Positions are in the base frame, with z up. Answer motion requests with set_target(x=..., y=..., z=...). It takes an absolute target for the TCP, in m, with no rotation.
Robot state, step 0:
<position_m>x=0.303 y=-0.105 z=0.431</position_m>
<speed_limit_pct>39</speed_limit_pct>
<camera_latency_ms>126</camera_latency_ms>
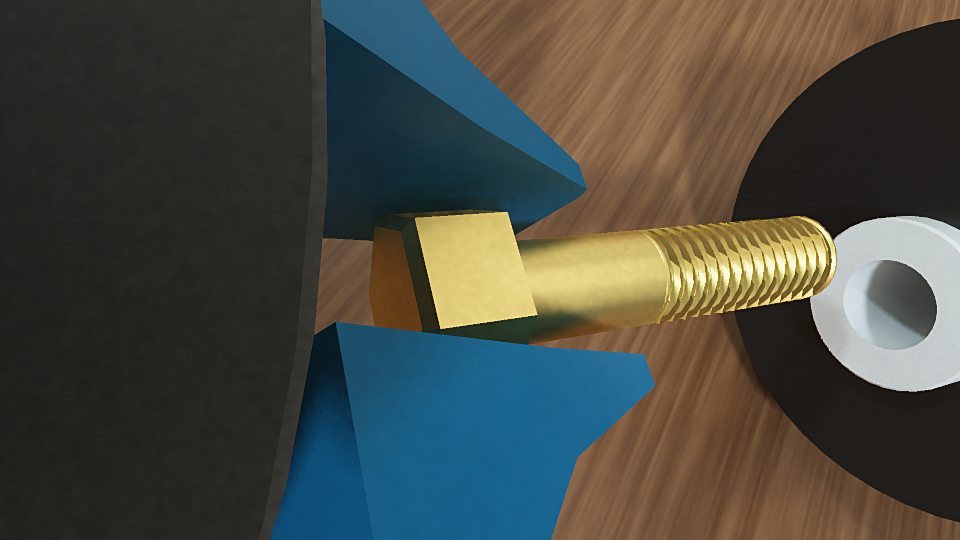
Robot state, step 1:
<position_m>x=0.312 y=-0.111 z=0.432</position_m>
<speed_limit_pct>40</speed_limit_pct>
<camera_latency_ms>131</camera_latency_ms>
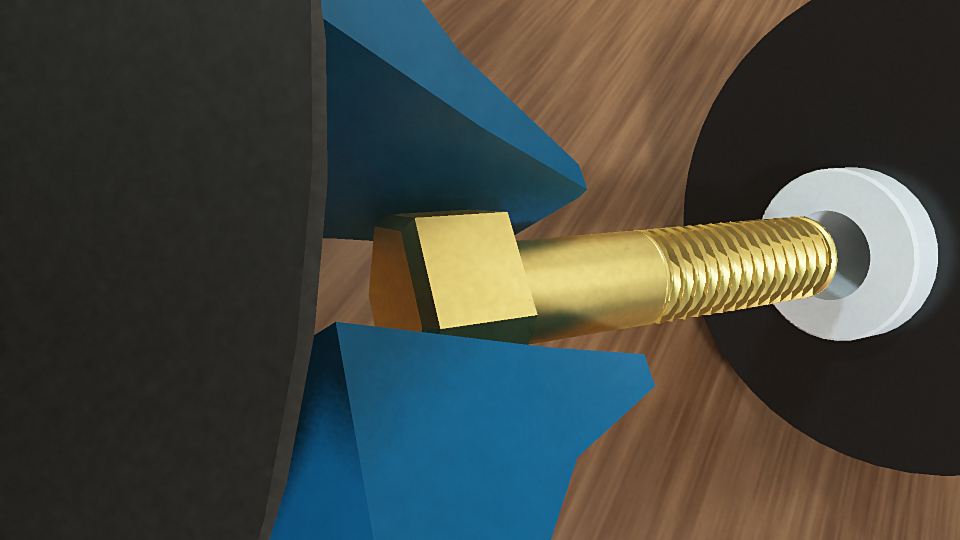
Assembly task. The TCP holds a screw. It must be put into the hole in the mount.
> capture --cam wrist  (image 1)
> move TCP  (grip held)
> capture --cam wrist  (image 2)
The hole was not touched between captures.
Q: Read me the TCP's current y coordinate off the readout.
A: -0.111 m
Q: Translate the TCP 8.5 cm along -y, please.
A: set_target(x=0.312, y=-0.196, z=0.432)
